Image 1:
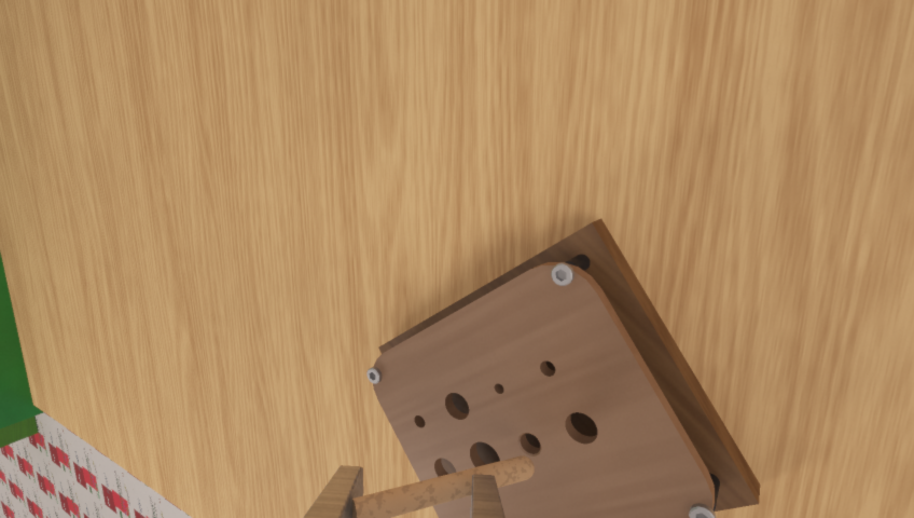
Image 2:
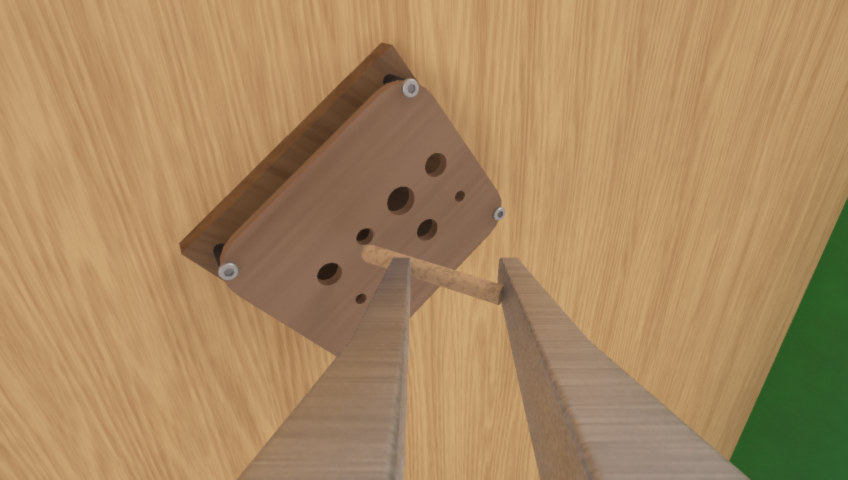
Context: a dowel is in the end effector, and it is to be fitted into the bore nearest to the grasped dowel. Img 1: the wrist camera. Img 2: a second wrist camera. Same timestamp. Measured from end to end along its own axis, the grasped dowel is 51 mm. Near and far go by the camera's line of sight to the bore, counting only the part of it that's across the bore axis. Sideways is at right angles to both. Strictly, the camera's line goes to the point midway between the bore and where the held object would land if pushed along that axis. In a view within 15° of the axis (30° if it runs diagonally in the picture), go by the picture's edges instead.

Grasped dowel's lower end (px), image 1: (532, 465)
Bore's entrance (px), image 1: (529, 444)
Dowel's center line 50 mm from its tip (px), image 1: (360, 511)
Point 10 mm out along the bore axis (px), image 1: (515, 461)
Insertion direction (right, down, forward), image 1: [0.54, -0.20, 0.82]
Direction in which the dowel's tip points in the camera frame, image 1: [0.90, -0.05, 0.43]
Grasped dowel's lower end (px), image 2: (363, 251)
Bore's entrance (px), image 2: (365, 237)
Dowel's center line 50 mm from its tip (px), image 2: (496, 293)
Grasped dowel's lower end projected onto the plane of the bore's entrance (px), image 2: (353, 241)
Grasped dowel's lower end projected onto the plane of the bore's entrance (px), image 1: (544, 449)
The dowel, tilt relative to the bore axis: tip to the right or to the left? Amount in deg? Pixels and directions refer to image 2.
Left, 25.2 degrees
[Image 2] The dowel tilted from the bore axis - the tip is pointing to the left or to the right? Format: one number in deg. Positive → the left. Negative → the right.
25.2
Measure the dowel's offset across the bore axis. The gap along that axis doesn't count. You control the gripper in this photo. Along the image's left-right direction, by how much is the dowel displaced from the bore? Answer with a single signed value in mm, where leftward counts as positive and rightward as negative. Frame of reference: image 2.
+4 mm
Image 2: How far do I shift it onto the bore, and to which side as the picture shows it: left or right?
4 mm to the right
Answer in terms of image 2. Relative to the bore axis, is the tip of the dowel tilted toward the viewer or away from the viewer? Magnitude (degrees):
Toward, 21.1 degrees
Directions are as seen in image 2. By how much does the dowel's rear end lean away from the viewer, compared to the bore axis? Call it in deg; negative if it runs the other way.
21.1
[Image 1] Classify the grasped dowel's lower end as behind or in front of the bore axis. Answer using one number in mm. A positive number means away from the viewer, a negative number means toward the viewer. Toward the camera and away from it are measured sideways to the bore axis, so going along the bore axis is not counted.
-2
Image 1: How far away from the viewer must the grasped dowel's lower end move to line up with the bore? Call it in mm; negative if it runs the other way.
2
